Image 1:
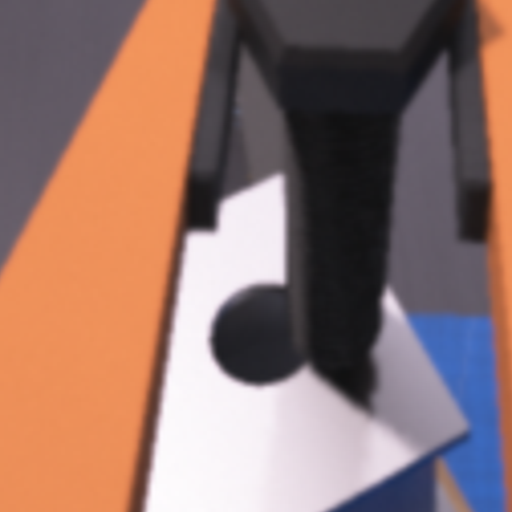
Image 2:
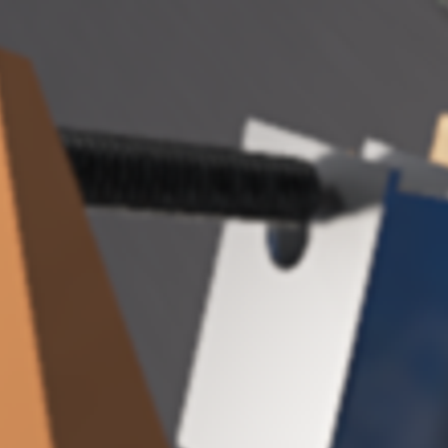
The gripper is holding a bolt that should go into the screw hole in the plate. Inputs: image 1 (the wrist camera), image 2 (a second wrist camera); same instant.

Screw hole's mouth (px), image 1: (263, 333)
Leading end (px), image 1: (334, 319)
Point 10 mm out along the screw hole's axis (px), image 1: (256, 285)
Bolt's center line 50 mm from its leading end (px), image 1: (341, 111)
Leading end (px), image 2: (298, 191)
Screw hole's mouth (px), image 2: (287, 232)
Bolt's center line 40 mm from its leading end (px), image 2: (102, 171)
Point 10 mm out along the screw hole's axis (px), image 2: (237, 224)
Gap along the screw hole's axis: 2.8 mm
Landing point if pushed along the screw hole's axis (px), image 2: (312, 193)
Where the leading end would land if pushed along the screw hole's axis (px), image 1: (335, 332)

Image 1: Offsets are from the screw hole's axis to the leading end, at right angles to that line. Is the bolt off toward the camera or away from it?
toward

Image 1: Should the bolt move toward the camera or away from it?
away

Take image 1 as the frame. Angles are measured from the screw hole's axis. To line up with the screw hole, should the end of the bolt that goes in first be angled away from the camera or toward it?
toward

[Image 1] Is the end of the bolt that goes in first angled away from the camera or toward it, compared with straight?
away

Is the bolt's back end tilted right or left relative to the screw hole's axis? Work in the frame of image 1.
Right

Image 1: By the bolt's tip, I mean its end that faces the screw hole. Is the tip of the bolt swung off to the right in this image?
No.

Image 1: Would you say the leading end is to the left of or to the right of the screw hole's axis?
Right

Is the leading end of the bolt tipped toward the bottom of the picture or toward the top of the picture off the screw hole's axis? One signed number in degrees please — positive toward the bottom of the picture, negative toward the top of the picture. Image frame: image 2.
-2

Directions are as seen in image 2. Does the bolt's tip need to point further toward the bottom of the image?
Yes
